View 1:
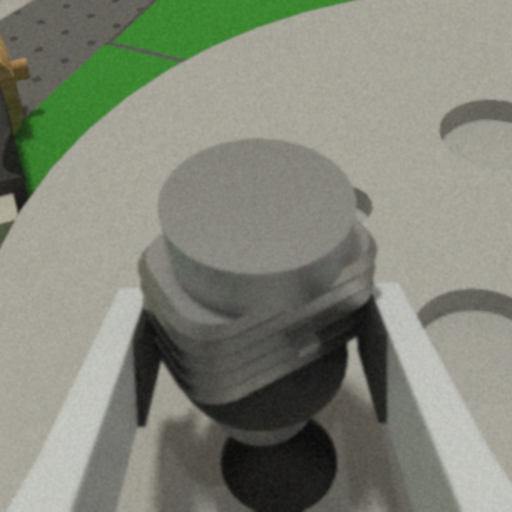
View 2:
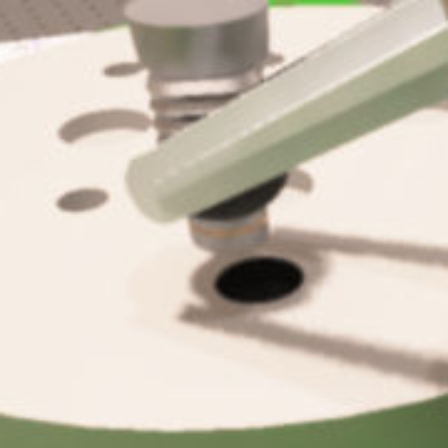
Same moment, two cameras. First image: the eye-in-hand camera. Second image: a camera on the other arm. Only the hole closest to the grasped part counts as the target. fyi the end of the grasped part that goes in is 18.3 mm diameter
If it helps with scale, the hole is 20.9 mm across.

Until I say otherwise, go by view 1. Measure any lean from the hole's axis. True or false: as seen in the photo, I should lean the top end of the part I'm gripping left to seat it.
True
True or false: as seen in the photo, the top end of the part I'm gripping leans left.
False
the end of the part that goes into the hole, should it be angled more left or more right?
right
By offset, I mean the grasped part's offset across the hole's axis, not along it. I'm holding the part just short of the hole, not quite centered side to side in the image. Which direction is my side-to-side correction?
Rightward.
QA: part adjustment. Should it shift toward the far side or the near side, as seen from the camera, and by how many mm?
Near side, 4.5 mm
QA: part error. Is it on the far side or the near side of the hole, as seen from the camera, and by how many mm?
Far side, 4.5 mm
